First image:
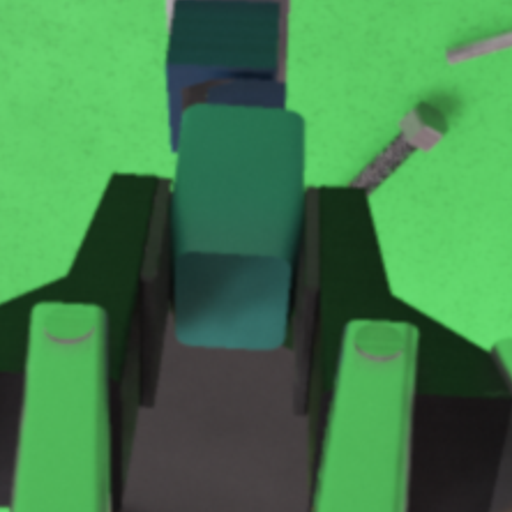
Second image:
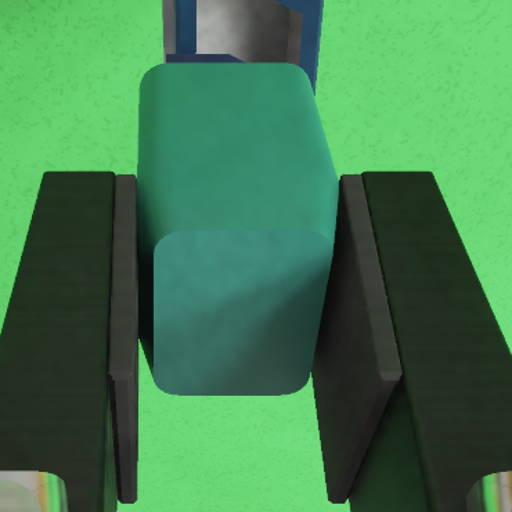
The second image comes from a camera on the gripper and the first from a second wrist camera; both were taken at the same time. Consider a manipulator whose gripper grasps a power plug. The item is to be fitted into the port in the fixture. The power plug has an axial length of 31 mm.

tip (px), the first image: (245, 116)
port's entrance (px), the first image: (221, 114)
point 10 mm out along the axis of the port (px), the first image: (215, 172)
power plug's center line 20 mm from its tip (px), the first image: (236, 231)
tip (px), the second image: (214, 115)
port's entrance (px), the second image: (247, 63)
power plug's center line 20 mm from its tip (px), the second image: (227, 234)
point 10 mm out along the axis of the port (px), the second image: (257, 104)
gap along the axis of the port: 3.6 mm
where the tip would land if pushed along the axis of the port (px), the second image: (212, 100)
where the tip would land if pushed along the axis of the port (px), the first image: (247, 96)
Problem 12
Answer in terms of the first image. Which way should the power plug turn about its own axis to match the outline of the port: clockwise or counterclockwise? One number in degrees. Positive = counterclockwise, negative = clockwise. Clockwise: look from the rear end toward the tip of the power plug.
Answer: 2
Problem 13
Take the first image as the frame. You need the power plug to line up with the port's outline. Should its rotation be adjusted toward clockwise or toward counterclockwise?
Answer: It should be adjusted toward counterclockwise.
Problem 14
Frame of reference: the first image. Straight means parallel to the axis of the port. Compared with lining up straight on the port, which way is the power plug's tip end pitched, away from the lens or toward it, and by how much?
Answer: Away from the lens, 5°
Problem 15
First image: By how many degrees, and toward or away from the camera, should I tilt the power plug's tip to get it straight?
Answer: 5 degrees, toward the camera.
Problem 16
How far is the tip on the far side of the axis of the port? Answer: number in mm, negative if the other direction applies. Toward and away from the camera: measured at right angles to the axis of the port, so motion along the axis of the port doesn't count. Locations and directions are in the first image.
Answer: -4.0
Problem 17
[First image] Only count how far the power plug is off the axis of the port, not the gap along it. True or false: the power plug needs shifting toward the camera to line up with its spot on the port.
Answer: False
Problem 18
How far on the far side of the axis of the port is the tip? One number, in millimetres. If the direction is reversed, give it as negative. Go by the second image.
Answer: 3.0
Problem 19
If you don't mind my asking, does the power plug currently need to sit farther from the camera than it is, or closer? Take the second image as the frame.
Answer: closer
